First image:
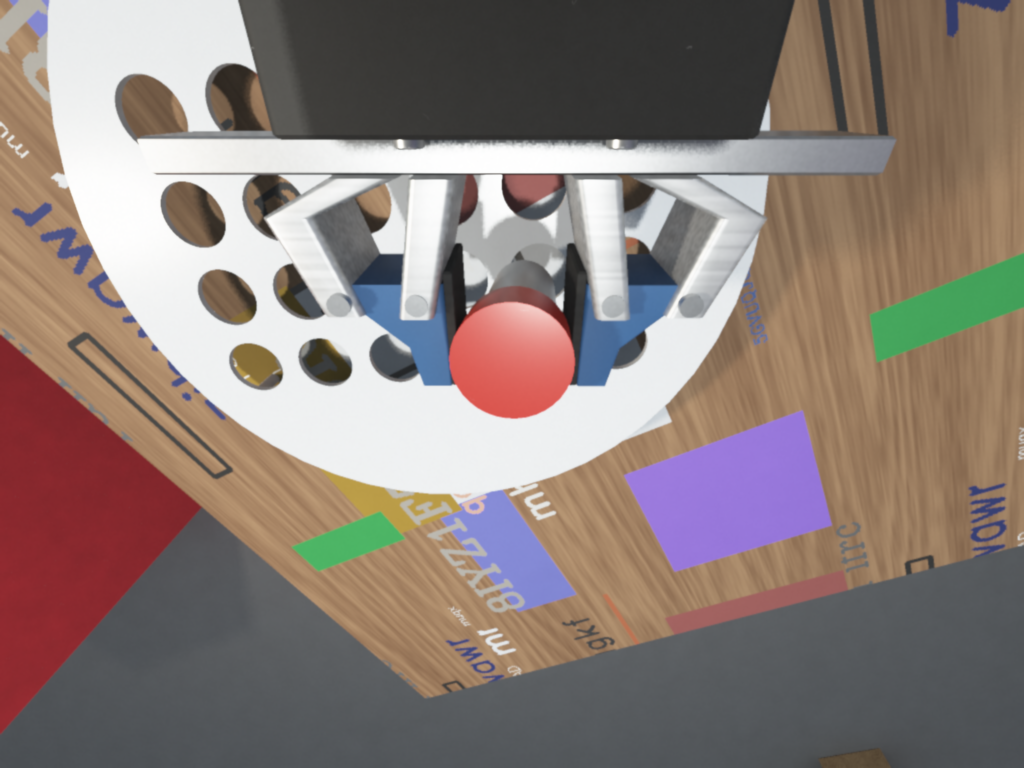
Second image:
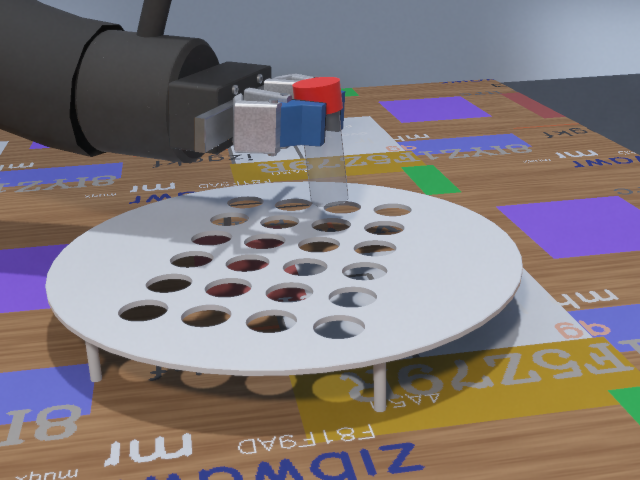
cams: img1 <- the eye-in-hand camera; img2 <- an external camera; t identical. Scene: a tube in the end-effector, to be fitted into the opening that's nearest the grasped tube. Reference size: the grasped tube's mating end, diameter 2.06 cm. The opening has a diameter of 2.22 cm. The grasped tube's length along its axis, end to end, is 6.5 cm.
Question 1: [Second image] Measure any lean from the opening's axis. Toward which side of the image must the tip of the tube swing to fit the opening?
Left
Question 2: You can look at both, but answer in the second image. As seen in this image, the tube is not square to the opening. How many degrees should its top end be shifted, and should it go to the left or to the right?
5 degrees, to the right
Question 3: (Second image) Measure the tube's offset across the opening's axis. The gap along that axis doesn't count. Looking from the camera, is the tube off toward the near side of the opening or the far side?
Near side
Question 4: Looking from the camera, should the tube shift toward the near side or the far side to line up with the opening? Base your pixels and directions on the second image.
Far side
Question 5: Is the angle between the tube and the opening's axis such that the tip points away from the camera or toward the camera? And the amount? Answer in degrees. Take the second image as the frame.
0°
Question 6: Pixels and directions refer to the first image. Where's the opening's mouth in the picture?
(539, 274)
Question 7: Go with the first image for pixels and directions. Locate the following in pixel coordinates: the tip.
(523, 291)
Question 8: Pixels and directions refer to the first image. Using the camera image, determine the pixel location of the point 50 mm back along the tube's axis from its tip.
(515, 339)
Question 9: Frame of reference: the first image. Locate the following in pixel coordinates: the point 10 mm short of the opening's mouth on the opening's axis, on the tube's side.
(539, 282)
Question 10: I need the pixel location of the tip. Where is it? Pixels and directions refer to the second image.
(330, 201)
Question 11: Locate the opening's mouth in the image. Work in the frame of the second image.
(331, 224)
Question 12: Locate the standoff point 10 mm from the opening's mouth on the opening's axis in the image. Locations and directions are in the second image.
(330, 207)
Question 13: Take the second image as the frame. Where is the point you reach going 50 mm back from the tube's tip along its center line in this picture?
(319, 111)
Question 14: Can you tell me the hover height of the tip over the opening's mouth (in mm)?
15.8 mm
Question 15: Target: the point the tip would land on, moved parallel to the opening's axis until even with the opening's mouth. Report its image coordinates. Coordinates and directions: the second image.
(330, 228)
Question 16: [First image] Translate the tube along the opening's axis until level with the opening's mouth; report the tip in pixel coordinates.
(524, 278)
